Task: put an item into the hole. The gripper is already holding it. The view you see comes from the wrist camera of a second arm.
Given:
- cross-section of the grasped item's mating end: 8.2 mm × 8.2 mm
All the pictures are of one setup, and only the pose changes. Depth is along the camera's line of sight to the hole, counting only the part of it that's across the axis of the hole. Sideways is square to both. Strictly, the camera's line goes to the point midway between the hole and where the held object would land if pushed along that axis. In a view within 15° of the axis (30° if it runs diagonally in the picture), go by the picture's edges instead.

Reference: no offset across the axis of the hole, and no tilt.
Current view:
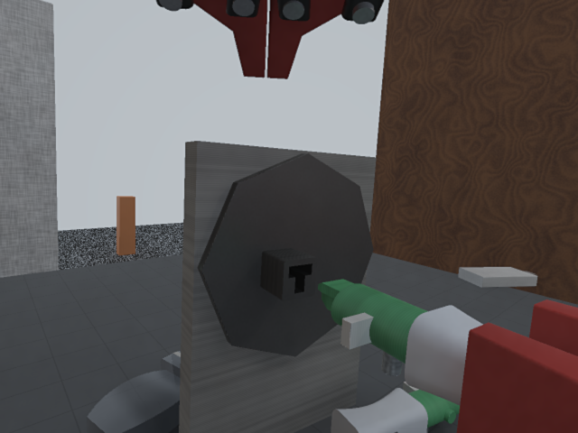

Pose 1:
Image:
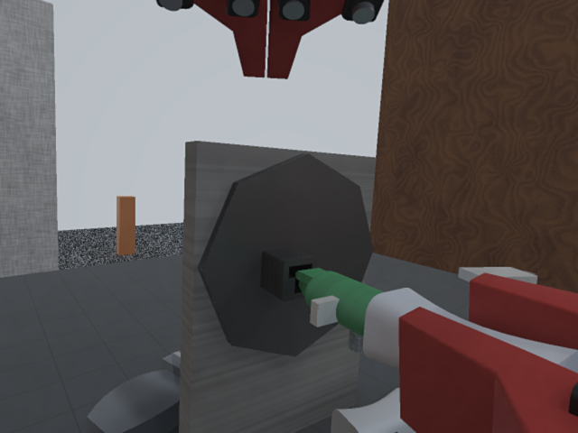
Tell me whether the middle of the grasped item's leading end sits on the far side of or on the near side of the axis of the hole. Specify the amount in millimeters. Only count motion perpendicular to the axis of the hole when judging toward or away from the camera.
0 mm
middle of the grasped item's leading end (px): [301, 278]

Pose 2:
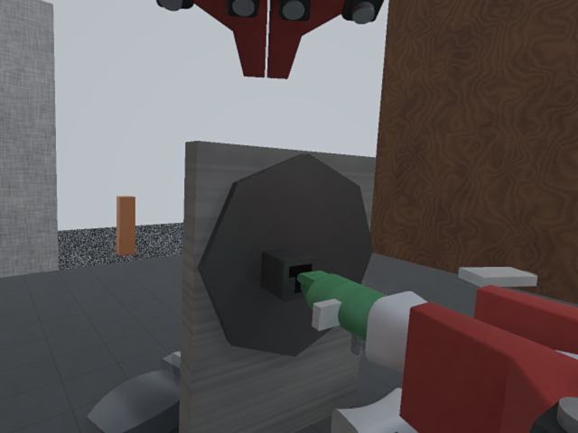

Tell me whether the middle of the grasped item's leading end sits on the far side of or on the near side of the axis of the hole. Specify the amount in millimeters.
0 mm
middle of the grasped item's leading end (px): [302, 281]

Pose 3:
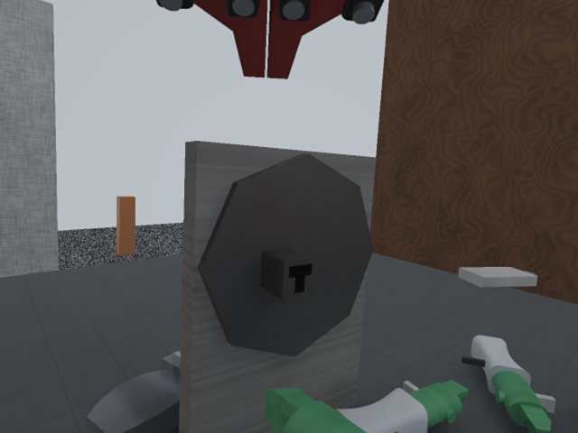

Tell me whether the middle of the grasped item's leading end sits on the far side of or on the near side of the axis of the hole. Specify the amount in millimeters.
near side, 8 mm
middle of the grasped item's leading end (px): [269, 399]

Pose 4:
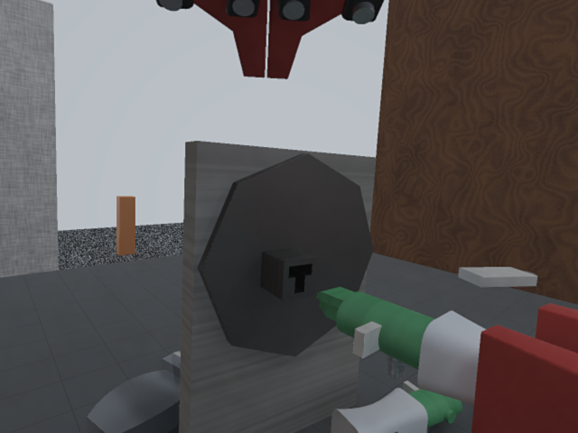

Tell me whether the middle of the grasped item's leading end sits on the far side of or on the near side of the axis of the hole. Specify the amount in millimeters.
far side, 3 mm
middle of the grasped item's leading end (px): [321, 298]

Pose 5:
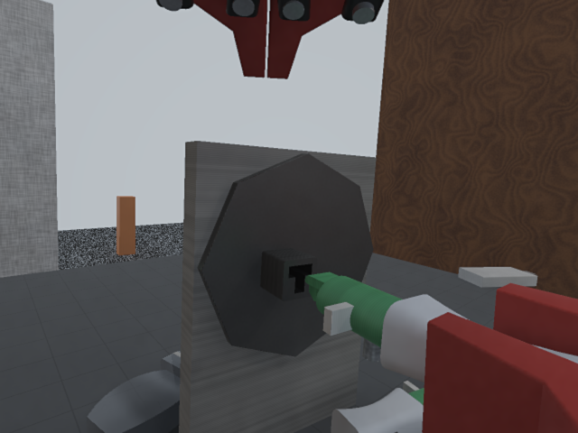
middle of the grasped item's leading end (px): [311, 283]

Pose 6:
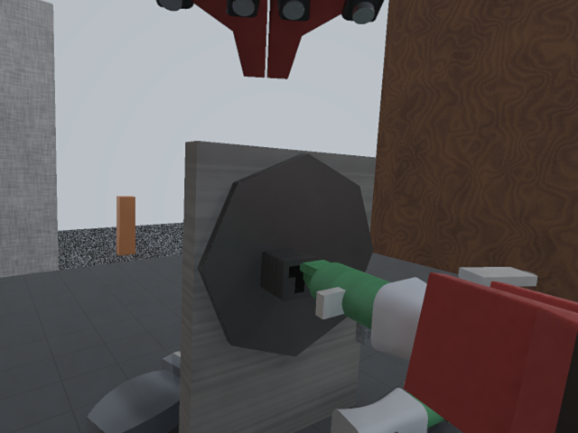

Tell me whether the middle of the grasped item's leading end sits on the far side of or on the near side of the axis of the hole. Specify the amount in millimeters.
near side, 2 mm
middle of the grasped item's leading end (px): [305, 271]

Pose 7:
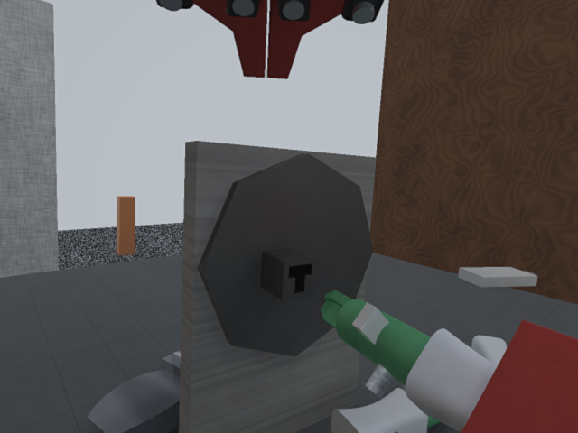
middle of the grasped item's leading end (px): [326, 304]
